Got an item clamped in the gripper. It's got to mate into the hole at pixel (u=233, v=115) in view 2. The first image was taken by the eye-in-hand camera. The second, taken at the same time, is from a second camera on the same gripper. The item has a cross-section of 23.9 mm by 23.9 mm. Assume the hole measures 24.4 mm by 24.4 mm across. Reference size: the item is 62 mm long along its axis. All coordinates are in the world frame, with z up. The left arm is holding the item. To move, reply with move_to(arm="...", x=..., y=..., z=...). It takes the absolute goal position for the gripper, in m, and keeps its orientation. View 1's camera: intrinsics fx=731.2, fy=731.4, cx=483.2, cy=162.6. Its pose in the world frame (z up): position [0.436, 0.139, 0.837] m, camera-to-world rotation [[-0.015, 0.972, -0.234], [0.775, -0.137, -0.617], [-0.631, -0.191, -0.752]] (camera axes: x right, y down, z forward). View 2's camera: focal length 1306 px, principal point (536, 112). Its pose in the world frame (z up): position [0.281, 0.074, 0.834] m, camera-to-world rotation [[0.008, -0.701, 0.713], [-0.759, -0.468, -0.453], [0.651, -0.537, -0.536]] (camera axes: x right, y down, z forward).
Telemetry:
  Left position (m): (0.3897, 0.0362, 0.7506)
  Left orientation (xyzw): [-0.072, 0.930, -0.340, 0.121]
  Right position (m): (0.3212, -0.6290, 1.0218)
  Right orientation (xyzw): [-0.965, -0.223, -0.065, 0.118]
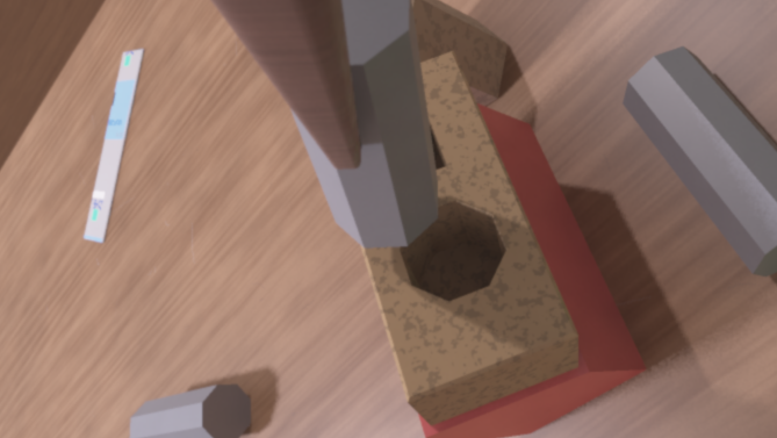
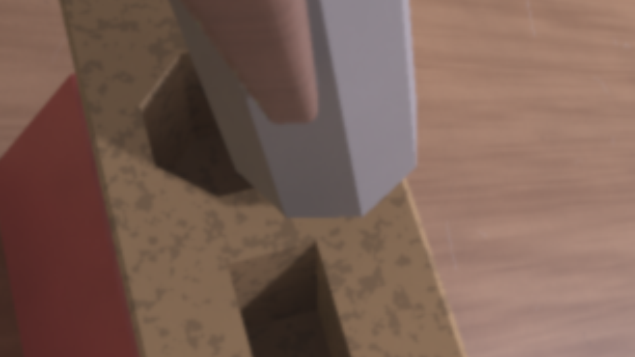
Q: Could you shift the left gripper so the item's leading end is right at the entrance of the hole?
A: move_to(arm="left", x=0.3998, y=0.0439, z=0.7356)
